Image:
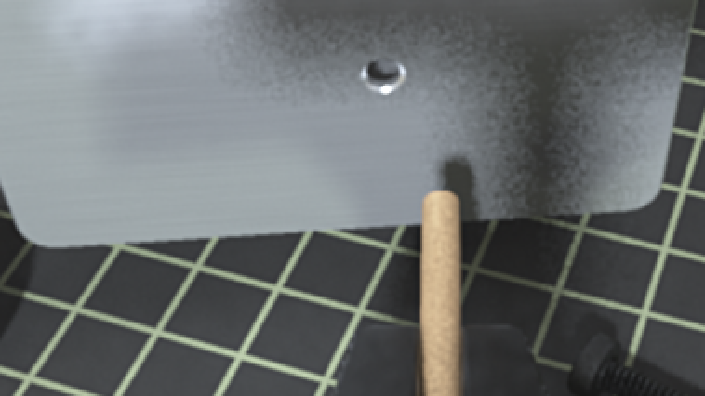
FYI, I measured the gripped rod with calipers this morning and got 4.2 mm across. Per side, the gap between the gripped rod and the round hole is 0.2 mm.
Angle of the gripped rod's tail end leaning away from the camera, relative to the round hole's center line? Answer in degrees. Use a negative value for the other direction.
0
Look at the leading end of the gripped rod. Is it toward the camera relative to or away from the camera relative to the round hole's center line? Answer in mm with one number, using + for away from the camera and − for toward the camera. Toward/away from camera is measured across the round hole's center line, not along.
-2.1
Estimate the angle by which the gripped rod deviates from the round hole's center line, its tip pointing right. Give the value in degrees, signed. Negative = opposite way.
5
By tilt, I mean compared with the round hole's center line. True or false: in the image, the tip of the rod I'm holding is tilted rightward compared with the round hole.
True
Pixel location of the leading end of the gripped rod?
(441, 201)
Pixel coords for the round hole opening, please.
(383, 75)
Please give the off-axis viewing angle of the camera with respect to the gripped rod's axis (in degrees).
46
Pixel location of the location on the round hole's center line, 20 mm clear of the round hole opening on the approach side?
(392, 187)
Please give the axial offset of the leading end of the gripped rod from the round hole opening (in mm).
25.0
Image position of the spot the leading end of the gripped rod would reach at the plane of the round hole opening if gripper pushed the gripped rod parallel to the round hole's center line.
(424, 58)
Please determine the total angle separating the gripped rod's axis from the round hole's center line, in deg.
5
